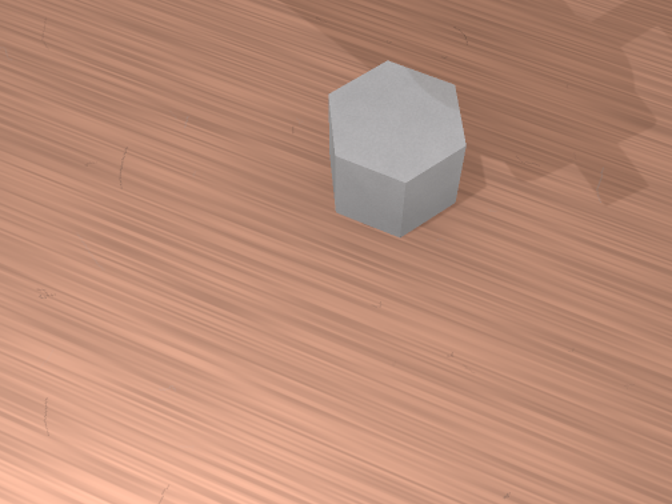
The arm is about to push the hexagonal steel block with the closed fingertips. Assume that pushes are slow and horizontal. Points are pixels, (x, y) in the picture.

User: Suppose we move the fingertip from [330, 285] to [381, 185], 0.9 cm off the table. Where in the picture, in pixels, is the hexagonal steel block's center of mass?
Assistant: [393, 150]

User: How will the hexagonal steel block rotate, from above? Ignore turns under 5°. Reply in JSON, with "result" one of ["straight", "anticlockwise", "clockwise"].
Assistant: {"result": "straight"}
